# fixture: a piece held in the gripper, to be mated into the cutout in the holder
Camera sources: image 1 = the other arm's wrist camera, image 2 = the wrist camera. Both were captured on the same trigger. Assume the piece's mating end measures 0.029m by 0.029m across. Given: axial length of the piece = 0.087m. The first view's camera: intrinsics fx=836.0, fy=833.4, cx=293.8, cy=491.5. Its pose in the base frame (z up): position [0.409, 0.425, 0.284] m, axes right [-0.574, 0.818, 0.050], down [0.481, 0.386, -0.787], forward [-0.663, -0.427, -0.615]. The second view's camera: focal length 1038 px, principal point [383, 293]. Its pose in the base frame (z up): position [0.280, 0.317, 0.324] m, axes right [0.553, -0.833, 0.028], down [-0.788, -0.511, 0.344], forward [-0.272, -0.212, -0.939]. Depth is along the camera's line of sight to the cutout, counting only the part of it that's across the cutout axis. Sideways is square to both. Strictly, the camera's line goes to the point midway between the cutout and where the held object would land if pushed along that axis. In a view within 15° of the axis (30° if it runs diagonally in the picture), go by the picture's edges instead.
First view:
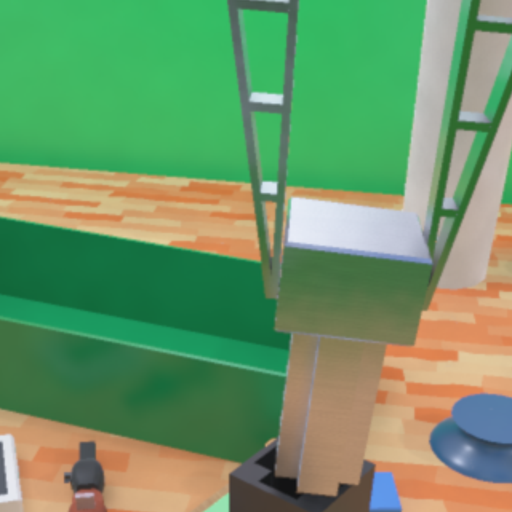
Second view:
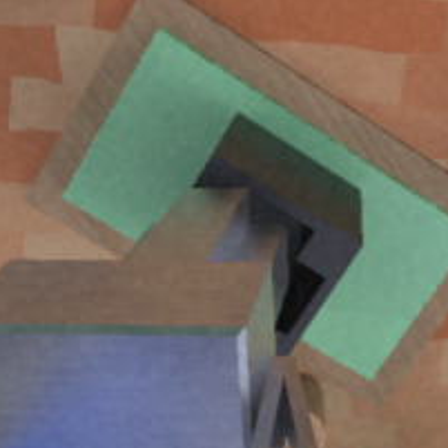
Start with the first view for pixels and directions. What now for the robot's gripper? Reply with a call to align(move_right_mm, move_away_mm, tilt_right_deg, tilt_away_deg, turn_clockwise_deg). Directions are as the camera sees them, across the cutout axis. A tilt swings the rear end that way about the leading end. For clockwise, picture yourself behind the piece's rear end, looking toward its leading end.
align(-4.7, 5.1, -4, -2, 34)
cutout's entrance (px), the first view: [303, 468]
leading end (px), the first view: [316, 469]
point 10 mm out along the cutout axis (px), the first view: [305, 446]
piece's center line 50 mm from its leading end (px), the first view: [337, 340]
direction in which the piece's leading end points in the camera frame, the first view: [-0.12, 0.80, 0.59]
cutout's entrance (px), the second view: [244, 270]
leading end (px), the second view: [220, 253]
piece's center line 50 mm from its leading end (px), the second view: [166, 351]
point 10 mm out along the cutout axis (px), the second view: [239, 285]
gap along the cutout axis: 4 mm
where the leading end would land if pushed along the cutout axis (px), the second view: [222, 247]
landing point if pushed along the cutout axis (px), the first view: [316, 478]
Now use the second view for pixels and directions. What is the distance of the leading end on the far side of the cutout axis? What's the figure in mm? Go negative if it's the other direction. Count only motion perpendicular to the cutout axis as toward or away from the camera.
-3
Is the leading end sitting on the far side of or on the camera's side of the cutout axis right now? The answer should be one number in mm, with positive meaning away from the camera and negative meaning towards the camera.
-3
